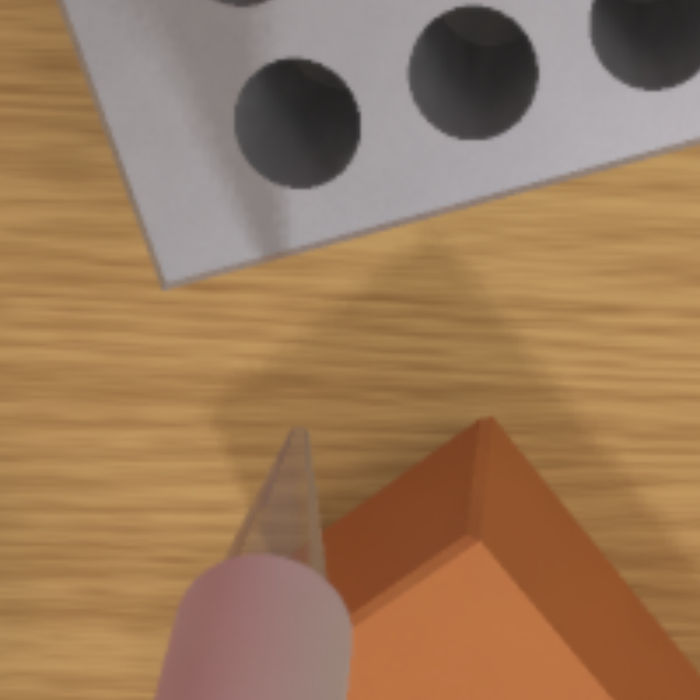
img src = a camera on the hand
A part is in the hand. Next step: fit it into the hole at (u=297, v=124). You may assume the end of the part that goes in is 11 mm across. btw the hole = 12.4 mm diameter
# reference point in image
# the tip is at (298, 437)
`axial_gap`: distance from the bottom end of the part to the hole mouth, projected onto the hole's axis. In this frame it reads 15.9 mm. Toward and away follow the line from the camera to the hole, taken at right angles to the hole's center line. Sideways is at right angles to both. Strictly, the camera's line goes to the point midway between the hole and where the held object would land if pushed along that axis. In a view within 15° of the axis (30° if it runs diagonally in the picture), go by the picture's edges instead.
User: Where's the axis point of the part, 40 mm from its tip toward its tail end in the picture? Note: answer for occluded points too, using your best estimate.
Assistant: (264, 631)

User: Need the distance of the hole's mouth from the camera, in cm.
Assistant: 20.8 cm

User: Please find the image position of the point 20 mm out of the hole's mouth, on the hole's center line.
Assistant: (270, 184)

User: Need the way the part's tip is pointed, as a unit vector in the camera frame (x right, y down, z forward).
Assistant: [0.02, -0.54, 0.84]

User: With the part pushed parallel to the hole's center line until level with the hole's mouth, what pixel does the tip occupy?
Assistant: (316, 377)

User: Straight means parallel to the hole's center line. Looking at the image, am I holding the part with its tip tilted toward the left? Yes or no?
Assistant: Yes

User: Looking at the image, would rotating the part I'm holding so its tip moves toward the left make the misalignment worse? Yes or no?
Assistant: Yes

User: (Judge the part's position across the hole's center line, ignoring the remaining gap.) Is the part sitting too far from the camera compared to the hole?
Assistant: Yes

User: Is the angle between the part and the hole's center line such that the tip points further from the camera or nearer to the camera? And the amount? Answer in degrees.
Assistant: further, 1.2°
